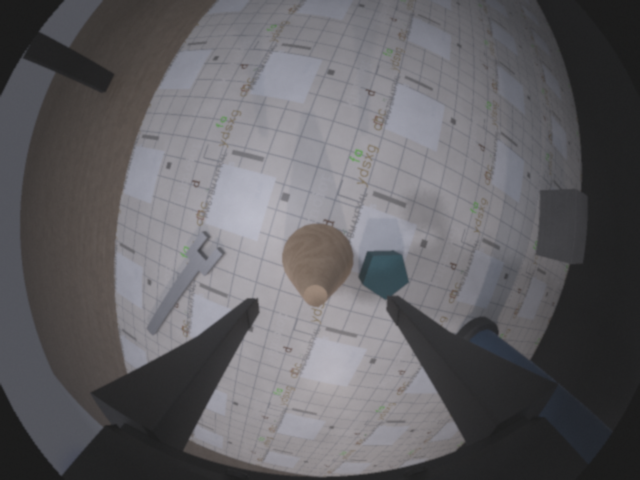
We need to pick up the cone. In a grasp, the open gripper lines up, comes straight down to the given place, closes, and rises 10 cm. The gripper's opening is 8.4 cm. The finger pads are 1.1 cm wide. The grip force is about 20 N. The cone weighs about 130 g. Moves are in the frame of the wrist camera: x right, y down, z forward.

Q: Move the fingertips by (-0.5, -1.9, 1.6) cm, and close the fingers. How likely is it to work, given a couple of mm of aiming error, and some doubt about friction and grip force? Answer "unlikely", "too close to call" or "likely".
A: too close to call

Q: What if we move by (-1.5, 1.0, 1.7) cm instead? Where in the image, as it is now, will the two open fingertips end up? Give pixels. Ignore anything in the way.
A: (247, 310) and (359, 310)

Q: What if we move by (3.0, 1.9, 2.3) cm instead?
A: (306, 321) and (411, 315)

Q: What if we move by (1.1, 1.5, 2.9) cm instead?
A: (283, 312) and (388, 309)

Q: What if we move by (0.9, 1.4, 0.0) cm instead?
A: (273, 325) and (397, 321)

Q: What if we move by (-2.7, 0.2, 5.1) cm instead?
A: (245, 290) and (338, 290)

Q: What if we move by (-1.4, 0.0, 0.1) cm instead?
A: (239, 303) and (365, 303)

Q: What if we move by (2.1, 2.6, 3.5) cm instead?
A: (296, 323) and (395, 318)

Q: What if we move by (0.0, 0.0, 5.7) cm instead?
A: (275, 287) and (368, 285)
